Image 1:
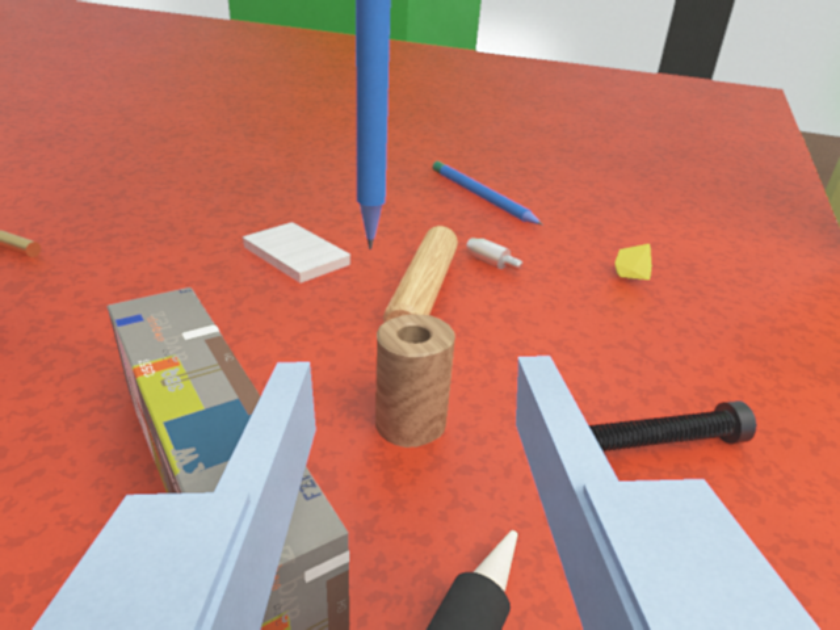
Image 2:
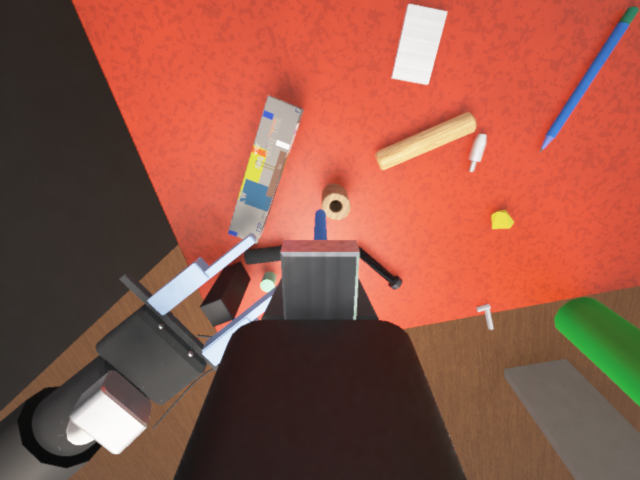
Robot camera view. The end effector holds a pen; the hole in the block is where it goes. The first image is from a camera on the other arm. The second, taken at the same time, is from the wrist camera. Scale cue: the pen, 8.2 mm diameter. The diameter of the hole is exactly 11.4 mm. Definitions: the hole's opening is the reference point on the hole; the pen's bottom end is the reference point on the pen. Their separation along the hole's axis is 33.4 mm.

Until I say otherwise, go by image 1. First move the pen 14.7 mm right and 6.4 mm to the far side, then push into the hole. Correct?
Yes. It's already straight, so go ahead.
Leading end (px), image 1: (370, 249)
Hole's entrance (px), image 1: (414, 332)
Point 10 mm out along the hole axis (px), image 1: (415, 307)
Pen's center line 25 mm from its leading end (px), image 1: (371, 167)
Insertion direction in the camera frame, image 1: [-0.05, 0.84, 0.54]
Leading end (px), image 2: (320, 208)
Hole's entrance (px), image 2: (335, 206)
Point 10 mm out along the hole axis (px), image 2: (336, 209)
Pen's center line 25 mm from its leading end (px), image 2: (320, 218)
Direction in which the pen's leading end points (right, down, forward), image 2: [0.00, -0.38, 0.92]
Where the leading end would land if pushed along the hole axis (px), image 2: (320, 197)
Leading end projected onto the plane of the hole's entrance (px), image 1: (369, 342)
